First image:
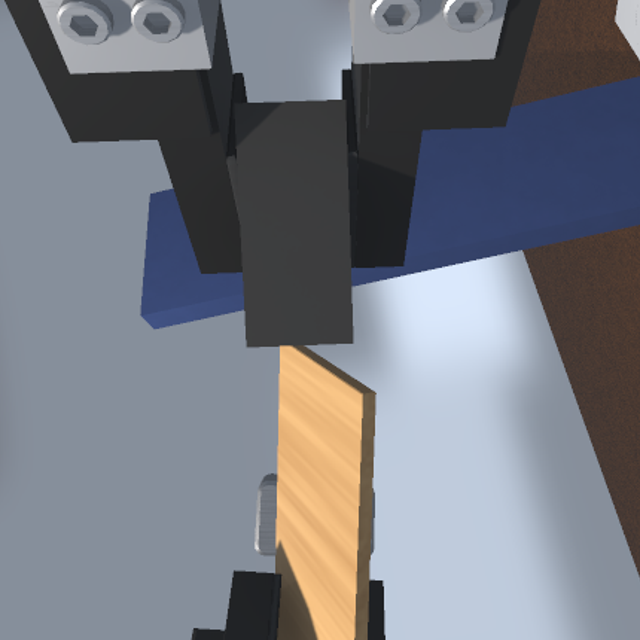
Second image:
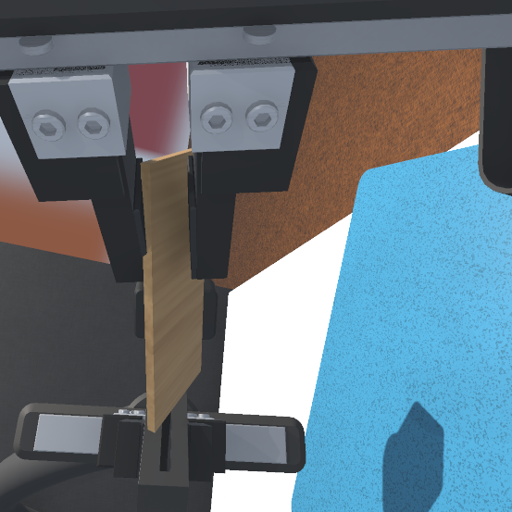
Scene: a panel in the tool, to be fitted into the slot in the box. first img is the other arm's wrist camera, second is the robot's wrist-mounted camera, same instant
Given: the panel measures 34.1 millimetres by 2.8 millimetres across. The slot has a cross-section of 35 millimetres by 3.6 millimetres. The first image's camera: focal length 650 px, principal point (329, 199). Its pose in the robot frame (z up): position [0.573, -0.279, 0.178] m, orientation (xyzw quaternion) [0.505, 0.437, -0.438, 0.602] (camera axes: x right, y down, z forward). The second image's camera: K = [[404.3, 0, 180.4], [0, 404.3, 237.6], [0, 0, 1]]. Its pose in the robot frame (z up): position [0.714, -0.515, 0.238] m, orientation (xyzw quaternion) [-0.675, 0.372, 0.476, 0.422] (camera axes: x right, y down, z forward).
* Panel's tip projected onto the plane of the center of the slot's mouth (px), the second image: (174, 426)
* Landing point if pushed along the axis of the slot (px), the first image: (320, 294)
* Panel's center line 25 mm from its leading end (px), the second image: (177, 338)
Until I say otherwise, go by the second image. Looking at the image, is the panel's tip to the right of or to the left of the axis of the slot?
Right
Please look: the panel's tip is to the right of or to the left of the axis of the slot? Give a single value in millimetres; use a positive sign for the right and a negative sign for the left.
3
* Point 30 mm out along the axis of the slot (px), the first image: (312, 439)
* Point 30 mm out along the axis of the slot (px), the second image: (172, 361)
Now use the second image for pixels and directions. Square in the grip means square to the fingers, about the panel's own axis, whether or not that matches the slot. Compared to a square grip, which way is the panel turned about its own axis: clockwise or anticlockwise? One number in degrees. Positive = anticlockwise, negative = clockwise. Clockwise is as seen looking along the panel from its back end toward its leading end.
-28.6
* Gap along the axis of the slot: 14 mm
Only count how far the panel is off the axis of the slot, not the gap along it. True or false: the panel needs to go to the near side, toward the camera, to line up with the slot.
True
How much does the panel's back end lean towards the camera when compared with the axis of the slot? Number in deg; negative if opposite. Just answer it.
0.0
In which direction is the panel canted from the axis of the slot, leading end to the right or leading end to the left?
Right
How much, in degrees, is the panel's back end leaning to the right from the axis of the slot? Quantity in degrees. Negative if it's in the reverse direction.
-3.6
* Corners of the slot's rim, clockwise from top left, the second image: (163, 393), (172, 394), (170, 471), (159, 471)
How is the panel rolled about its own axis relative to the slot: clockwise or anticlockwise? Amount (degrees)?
28.4° clockwise
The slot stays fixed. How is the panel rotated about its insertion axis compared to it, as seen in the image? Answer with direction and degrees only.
clockwise 28.4 degrees
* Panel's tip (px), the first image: (322, 362)
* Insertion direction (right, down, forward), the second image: [-0.07, 0.93, 0.36]
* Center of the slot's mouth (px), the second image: (166, 428)
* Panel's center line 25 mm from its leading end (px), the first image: (319, 482)
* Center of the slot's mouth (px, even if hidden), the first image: (306, 294)
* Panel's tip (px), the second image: (176, 397)
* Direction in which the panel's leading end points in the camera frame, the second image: [-0.01, 0.93, 0.36]
